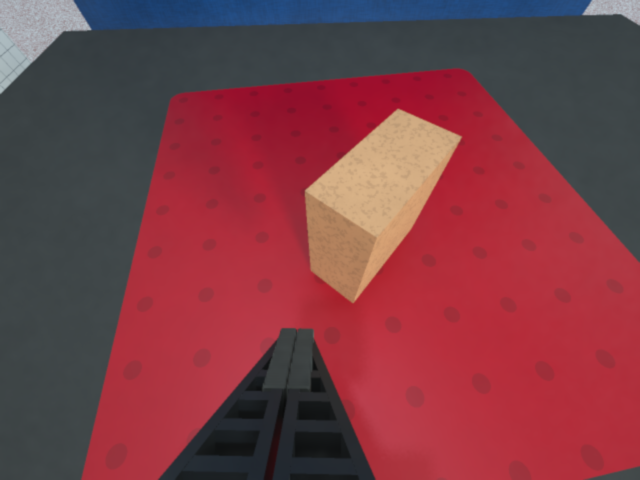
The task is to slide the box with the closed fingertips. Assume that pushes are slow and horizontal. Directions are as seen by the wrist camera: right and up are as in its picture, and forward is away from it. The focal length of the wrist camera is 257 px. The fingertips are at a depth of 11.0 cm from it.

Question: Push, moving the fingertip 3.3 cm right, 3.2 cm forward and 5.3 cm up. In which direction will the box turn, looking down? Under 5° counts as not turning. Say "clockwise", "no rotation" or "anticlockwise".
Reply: no rotation

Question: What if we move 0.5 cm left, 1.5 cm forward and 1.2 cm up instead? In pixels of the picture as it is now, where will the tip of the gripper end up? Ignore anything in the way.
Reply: (290, 307)

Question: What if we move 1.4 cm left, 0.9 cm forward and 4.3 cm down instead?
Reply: (268, 430)
